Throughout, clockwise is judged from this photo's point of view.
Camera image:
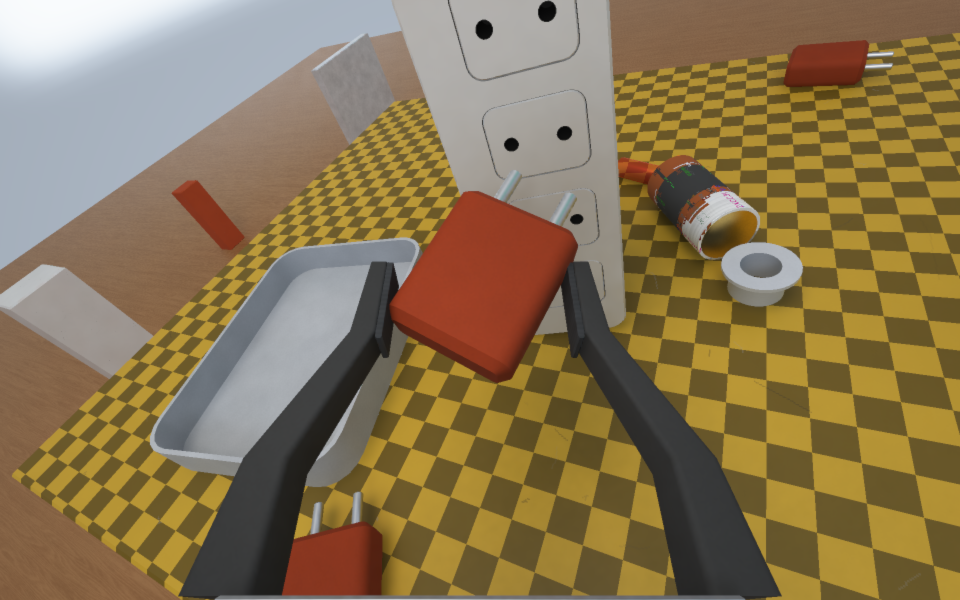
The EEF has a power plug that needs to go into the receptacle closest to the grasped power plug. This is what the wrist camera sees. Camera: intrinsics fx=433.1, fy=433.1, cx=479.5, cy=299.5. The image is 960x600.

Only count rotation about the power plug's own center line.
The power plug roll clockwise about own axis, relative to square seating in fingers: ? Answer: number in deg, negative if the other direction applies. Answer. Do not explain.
-4
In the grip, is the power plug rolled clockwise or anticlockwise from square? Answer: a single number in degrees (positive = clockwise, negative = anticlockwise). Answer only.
-4
